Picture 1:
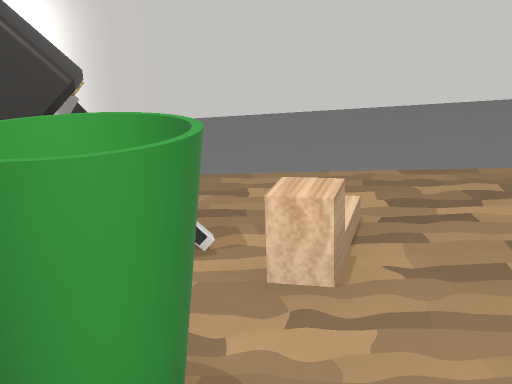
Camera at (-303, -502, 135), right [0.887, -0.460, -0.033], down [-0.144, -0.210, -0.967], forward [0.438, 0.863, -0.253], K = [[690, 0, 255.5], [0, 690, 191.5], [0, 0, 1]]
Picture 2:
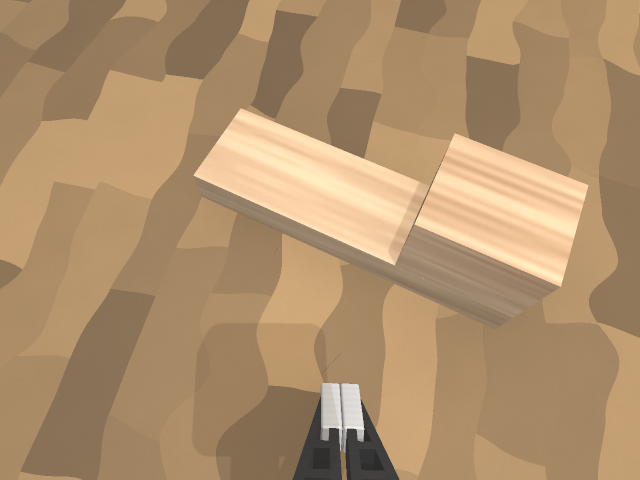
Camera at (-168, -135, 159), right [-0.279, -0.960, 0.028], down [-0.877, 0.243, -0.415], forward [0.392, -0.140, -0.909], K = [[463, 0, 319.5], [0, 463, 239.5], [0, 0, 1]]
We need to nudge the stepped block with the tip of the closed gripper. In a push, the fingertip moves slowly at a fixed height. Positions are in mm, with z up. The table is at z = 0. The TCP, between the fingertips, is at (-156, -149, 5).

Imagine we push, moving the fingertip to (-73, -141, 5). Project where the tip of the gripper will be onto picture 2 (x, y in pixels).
(255, 185)

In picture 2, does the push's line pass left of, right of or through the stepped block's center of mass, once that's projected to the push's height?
Left of it

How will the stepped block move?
It slides, and turns clockwise by about 10° (seen from above).

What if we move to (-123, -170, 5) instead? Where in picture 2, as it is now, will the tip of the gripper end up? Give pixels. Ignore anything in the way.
(368, 284)
